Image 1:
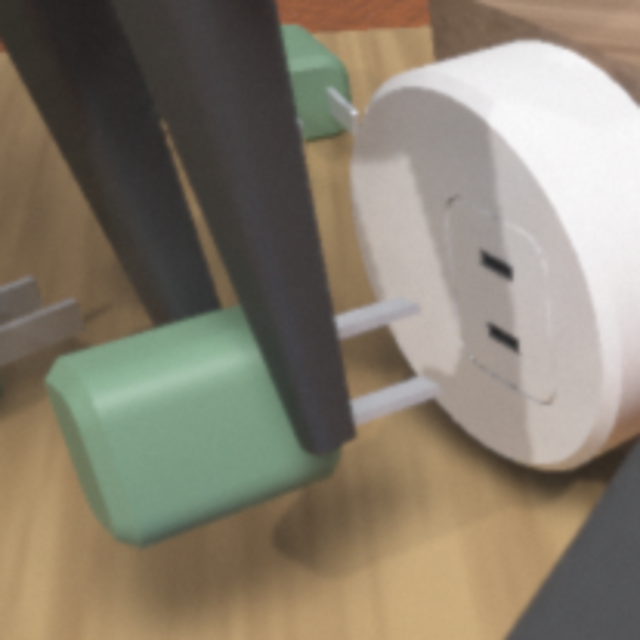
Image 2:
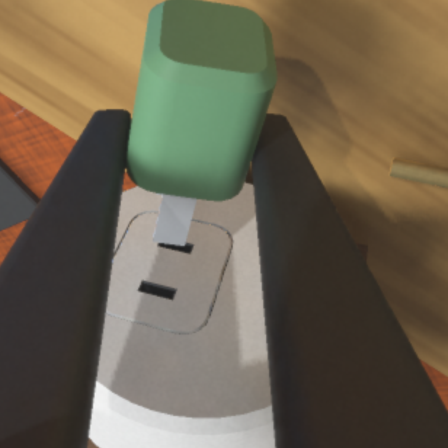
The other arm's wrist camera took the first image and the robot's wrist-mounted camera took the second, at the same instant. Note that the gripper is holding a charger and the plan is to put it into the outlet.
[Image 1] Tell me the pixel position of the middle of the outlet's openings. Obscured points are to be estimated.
[500, 302]

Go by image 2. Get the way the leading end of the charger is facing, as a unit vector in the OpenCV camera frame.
[-0.16, 0.76, 0.62]

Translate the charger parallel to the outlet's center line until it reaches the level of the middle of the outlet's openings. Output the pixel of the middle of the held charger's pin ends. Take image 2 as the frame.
[170, 261]

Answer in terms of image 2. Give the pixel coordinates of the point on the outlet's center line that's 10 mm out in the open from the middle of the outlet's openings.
[166, 235]

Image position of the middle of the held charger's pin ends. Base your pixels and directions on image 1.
[423, 344]

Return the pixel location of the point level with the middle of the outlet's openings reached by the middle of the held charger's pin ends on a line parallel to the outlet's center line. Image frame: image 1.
[500, 311]

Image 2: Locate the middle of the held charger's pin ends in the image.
[169, 217]

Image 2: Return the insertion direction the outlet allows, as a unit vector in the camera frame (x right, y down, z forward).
[0.00, 0.80, 0.61]

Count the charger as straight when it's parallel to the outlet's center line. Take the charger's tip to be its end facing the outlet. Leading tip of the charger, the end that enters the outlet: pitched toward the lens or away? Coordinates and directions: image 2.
Away

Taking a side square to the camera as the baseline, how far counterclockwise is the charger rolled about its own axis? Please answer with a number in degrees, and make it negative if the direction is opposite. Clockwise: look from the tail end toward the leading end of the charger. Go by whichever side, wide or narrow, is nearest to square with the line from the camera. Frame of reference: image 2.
8

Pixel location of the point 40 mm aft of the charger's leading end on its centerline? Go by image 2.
[207, 59]

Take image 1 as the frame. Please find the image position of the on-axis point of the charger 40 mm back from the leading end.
[126, 444]

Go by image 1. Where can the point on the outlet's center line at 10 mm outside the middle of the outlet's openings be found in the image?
[443, 326]

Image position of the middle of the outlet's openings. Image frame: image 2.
[166, 266]

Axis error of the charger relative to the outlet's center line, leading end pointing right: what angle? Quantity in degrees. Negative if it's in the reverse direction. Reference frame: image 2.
-9

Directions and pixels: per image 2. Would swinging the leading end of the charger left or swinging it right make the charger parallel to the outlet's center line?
Right

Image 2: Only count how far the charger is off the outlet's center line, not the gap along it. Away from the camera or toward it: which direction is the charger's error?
Away from the camera.

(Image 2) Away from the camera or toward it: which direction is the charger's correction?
Toward the camera.

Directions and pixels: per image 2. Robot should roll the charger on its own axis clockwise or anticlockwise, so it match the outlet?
clockwise

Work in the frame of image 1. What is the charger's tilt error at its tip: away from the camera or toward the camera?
The tip is off by 8° toward the camera.

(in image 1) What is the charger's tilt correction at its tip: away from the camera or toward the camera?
The tip needs 8° away from the camera.

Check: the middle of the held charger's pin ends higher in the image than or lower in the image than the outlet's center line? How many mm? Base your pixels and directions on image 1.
Lower, 1.3 mm

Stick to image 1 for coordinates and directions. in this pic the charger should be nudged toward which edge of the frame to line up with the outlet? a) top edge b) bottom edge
a
